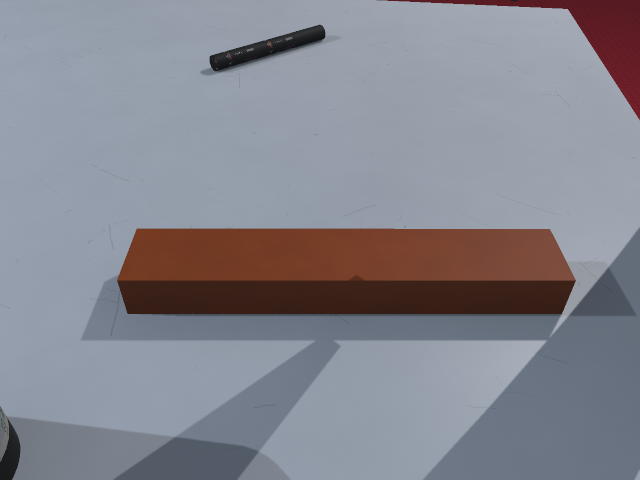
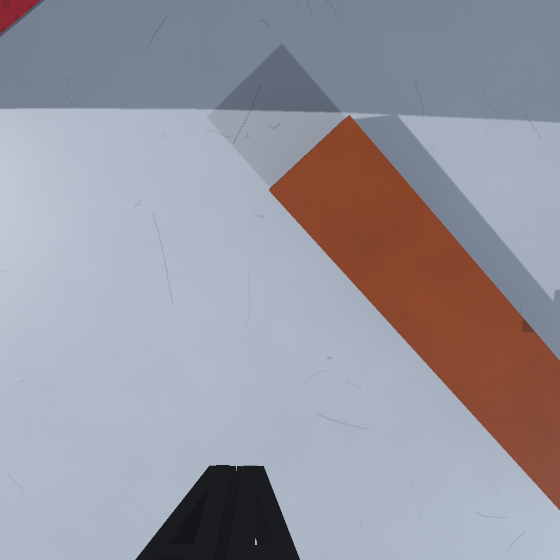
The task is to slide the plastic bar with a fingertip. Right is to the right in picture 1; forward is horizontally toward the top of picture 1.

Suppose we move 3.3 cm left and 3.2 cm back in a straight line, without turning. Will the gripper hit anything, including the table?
No.
